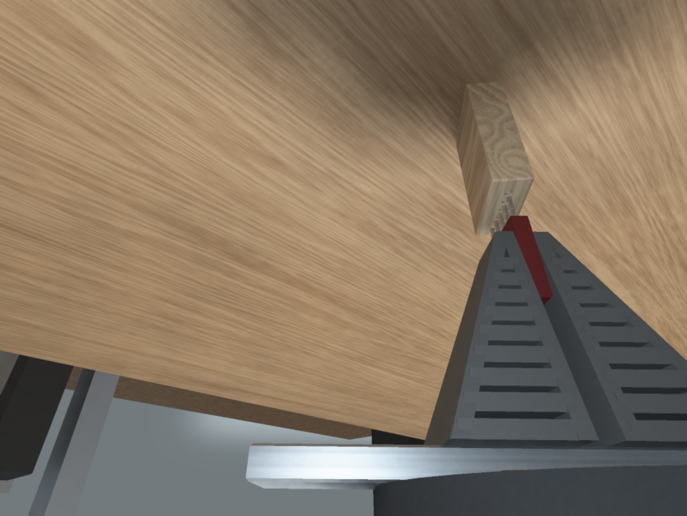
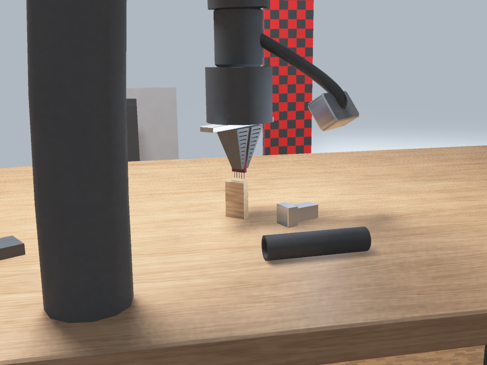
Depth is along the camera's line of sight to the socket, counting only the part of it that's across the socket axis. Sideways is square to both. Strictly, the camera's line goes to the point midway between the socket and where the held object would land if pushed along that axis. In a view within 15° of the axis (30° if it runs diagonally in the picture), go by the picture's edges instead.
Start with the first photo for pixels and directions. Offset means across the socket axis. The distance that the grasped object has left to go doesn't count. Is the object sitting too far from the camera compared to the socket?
No

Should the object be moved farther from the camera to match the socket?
Yes

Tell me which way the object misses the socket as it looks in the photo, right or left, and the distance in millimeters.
Left, 1.0 millimeters

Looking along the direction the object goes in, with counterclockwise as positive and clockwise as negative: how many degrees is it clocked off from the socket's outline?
-6°

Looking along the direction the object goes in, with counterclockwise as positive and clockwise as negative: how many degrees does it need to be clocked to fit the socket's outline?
6°
